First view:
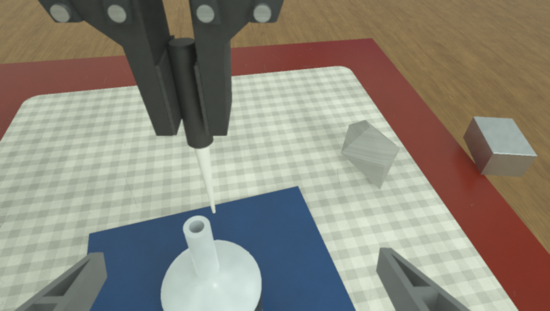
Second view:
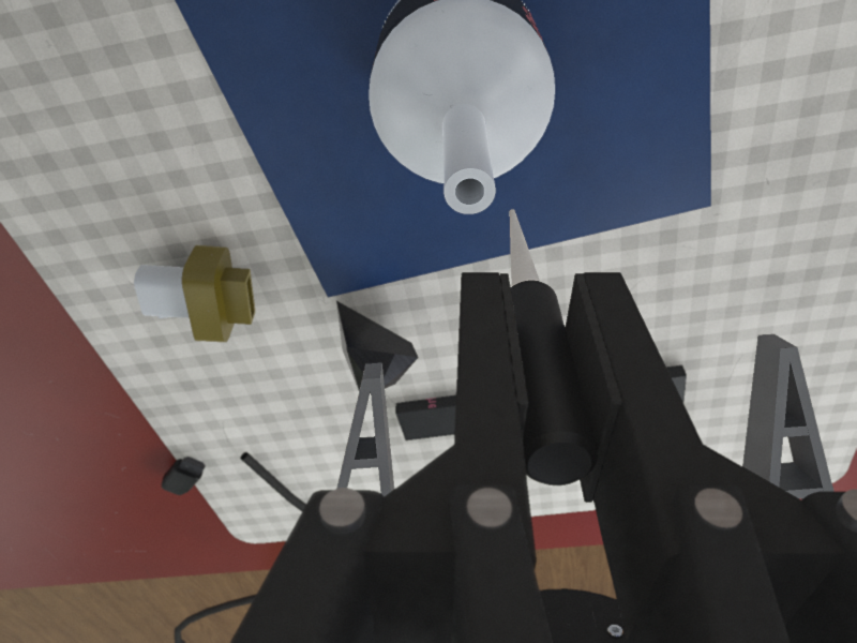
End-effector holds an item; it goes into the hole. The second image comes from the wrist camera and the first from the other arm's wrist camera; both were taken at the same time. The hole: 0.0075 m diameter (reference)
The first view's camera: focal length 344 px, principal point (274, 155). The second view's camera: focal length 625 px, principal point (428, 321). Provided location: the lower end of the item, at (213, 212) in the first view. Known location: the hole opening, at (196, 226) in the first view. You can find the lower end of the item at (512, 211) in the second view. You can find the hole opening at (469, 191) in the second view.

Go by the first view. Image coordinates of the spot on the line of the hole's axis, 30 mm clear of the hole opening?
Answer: (185, 185)

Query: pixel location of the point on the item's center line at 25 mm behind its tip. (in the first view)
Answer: (206, 171)

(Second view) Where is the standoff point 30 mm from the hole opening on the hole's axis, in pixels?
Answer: (475, 260)

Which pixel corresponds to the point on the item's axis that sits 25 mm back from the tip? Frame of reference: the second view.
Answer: (521, 262)

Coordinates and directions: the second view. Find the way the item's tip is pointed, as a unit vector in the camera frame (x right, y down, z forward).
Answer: [0.03, -0.57, 0.82]

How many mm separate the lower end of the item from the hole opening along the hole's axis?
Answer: 11 mm

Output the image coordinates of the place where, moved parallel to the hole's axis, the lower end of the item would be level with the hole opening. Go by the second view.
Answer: (508, 189)

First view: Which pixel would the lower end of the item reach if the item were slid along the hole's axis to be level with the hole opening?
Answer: (216, 225)

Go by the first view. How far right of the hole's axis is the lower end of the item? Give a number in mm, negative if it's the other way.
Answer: 9

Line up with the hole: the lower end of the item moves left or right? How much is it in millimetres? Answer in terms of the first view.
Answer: 9 mm left

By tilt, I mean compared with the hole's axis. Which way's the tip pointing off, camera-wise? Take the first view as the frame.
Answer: Toward the camera.

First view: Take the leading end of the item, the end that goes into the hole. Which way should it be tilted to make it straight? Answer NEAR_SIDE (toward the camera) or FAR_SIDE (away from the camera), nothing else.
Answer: FAR_SIDE
